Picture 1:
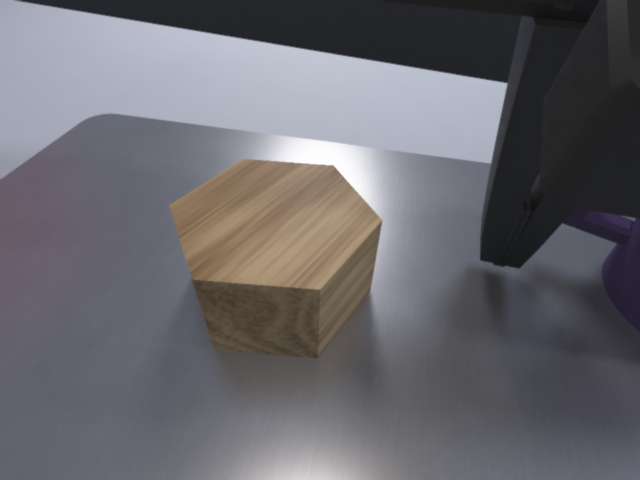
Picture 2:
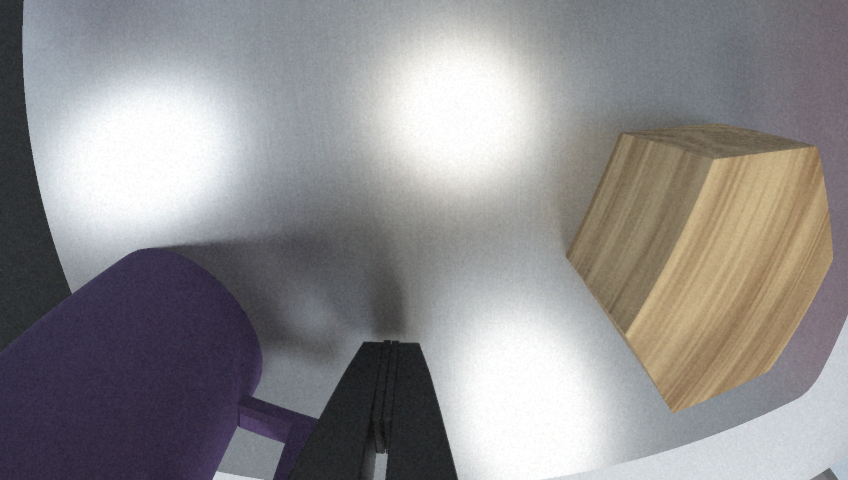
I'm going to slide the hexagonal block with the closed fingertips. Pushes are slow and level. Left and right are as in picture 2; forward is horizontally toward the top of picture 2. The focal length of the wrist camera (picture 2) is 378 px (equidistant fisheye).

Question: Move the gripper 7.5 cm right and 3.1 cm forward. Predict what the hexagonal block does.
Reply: It slides along with almost no turn.
